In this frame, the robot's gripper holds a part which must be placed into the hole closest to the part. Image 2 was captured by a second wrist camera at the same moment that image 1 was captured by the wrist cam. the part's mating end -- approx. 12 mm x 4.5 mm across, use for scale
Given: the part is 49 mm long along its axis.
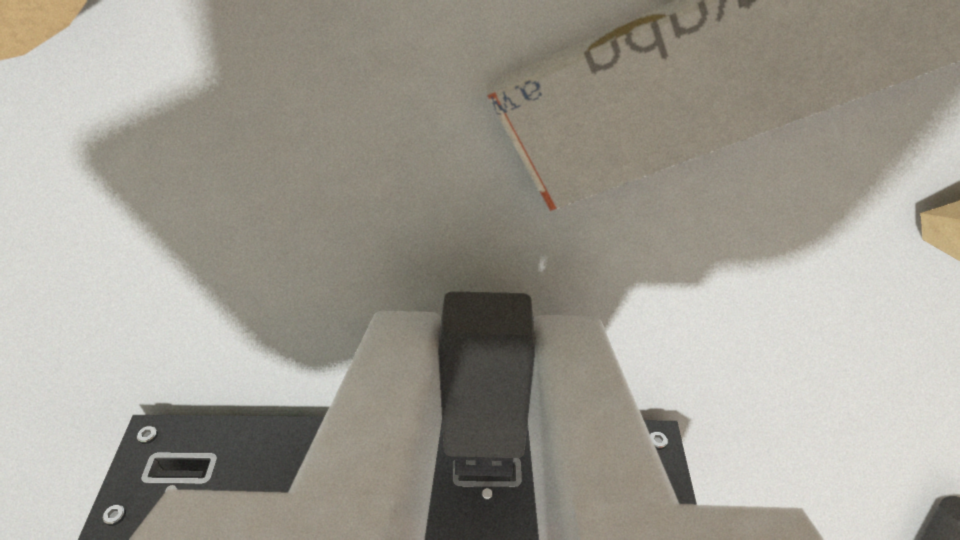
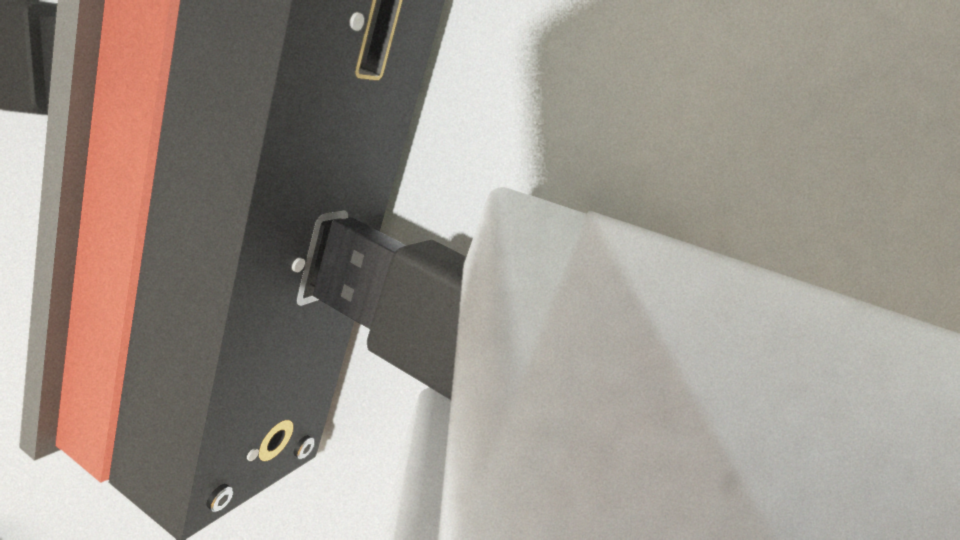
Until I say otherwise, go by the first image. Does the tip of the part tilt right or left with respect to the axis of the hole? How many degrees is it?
0 degrees
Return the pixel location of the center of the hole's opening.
(487, 471)
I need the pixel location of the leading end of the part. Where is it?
(483, 466)
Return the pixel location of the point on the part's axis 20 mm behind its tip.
(485, 414)
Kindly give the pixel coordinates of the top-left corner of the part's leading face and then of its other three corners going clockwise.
(455, 456), (511, 457), (512, 477), (454, 475)
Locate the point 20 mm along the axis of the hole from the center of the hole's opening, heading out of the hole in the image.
(488, 419)
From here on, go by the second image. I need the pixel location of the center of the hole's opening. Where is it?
(322, 258)
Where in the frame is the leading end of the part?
(331, 256)
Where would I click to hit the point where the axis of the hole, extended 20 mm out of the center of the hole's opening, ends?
(435, 321)
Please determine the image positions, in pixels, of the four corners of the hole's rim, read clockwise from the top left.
(321, 221), (343, 217), (323, 292), (301, 298)
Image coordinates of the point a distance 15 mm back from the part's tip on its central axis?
(415, 302)
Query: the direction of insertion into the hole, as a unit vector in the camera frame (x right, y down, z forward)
[-0.84, -0.42, 0.35]
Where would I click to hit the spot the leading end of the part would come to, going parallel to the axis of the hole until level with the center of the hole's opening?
(325, 253)
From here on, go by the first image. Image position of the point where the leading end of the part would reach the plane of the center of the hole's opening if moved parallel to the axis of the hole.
(483, 469)
